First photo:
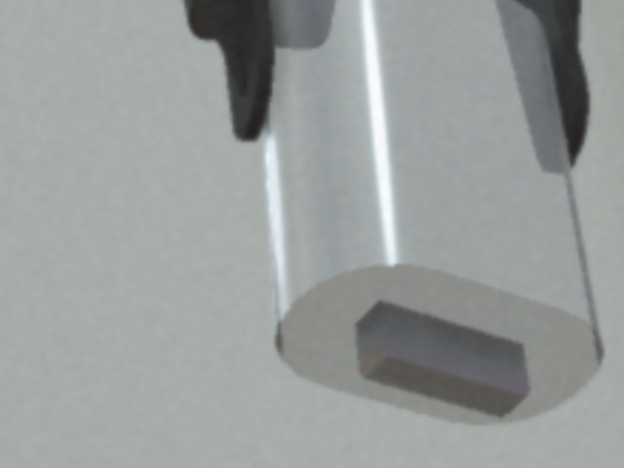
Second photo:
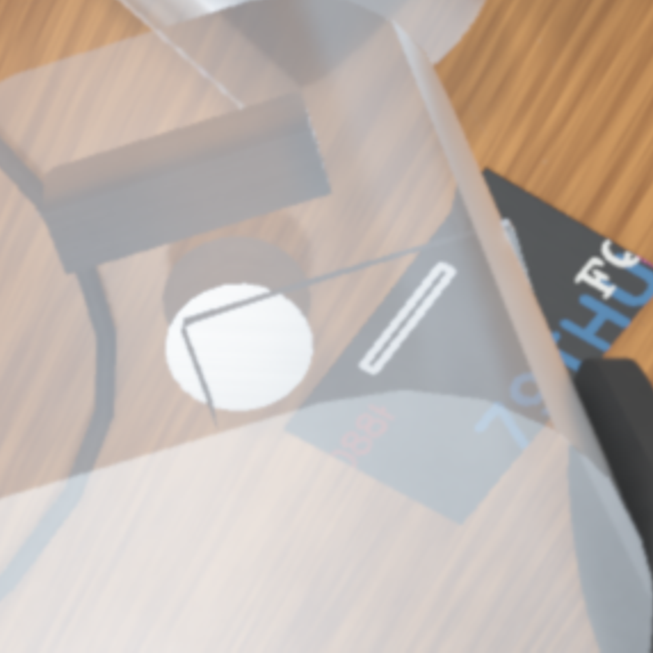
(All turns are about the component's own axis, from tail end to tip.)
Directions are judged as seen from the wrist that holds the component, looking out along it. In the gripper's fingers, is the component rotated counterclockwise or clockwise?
counterclockwise
